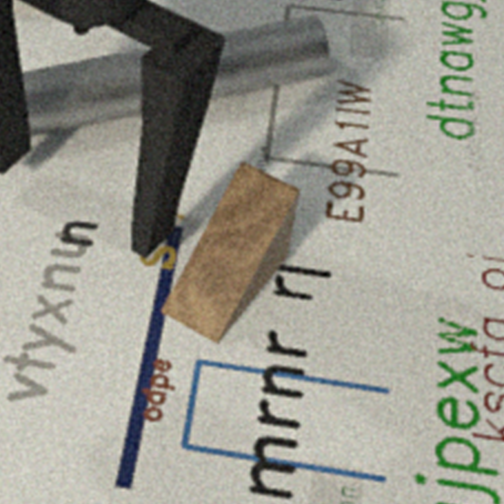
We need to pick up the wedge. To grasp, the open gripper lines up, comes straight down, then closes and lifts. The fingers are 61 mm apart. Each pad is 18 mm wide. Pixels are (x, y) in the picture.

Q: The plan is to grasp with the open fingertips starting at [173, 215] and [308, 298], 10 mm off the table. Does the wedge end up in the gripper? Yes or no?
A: Yes
